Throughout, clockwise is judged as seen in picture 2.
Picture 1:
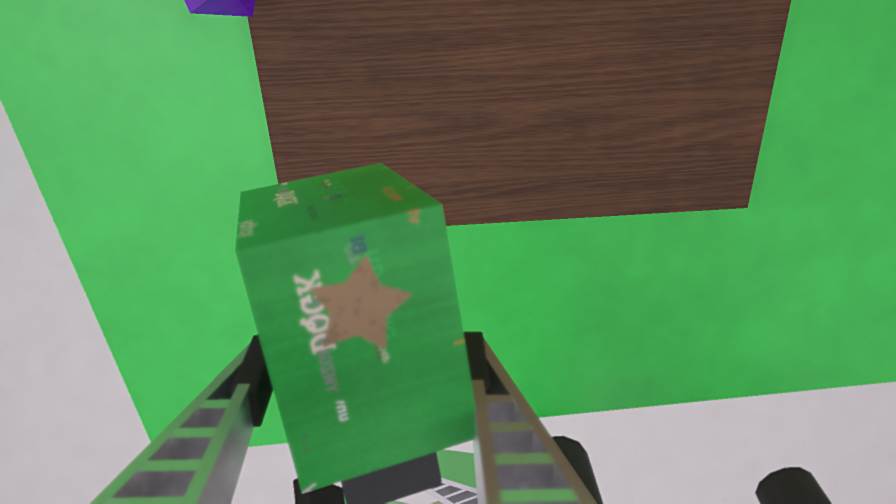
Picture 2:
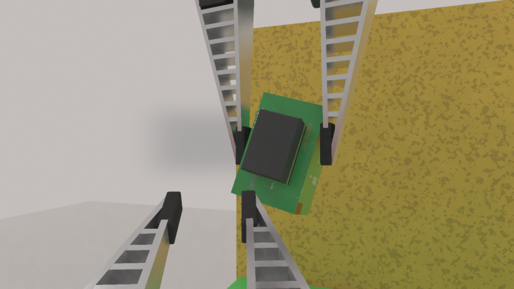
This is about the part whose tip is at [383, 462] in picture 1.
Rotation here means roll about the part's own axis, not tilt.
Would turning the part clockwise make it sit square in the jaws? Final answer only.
no
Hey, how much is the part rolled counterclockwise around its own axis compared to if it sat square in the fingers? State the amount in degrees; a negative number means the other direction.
-15
